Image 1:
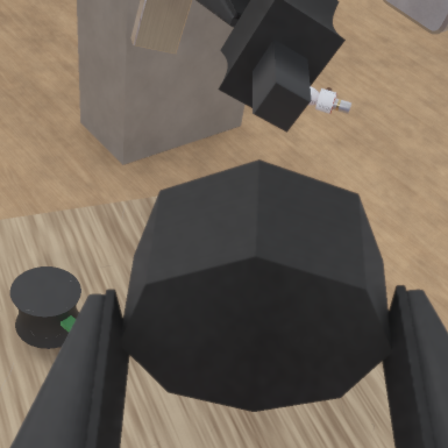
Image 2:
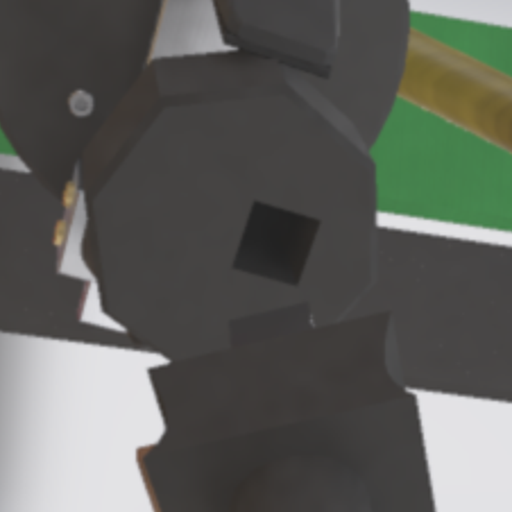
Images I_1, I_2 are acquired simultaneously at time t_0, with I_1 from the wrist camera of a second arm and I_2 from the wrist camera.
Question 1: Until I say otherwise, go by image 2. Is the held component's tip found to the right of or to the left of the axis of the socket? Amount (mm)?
Left, 3.5 mm

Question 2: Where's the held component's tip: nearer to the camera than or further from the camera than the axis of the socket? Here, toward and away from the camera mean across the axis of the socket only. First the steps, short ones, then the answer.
Image 2: tip at (276, 345), socket at (276, 244)
Image 1: tip at (281, 108), socket at (266, 231)
Let g be the gap along the axis, d the offset away from image 2's camera, and s the offset to the right in image 2
s ≈ -3.5 mm
In image 2 it looks 10.1 mm out along the axis: 0.38 g + 0.92 d + 0.02 s = 10.1
In image 1 it looks 25.1 mm out along the axis: 0.73 g + 0.4 d + 0.56 s = 25.1
Solving: g = 40.1 mm, d = -5.5 mm
Answer: Nearer

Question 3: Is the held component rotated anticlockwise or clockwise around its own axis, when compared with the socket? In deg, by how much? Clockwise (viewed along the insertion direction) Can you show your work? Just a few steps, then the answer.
Across its tip, its midline runs from (240, 354) to (313, 336)
Matched to the socket, that would run from (240, 335) to (312, 355)
So it's rolled about 32° anticlockwise
Answer: Anticlockwise, 32 degrees

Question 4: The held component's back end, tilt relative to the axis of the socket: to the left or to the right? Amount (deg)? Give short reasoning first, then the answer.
Tip at (276, 345)
30 mm back along its center line: (296, 491)
If it were straight, that would be at (317, 487)
The difference has a component of 21.2 px to the left
At about 10.86 px/mm, that's 21.2 / 10.86 = 2.0 mm
Its back end leans asin(2.0 / 30) = 4° that way, so its tip points to the right
Answer: Left, 4 degrees
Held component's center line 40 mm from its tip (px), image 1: (277, 12)
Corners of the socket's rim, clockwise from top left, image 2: (253, 200), (321, 220), (297, 286), (231, 268)
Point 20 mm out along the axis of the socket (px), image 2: (295, 304)
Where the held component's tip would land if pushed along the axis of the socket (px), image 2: (239, 214)
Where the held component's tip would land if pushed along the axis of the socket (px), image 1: (280, 256)

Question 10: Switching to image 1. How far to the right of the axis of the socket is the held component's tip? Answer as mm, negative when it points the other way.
2.4
